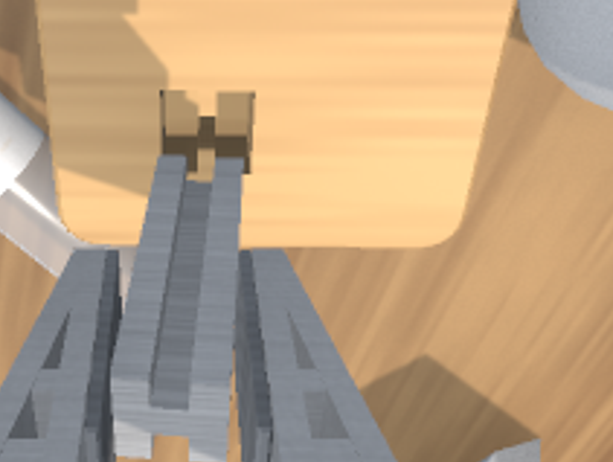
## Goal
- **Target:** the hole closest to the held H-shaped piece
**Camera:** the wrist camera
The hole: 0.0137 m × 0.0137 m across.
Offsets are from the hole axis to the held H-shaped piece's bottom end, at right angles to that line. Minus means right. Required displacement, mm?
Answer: -1.0 mm
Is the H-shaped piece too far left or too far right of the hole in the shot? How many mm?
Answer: Left, 1.0 mm
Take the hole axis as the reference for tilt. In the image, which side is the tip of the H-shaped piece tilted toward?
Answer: Right
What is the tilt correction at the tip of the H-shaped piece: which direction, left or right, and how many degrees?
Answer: Left, 4°
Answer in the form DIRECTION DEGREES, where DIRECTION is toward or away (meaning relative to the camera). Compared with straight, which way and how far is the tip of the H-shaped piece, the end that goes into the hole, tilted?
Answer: toward 2
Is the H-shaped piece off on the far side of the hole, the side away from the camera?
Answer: Yes
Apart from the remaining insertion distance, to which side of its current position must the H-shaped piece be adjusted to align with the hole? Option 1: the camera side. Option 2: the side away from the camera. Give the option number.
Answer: 1
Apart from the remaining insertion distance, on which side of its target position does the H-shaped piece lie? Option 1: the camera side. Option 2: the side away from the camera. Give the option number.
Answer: 2
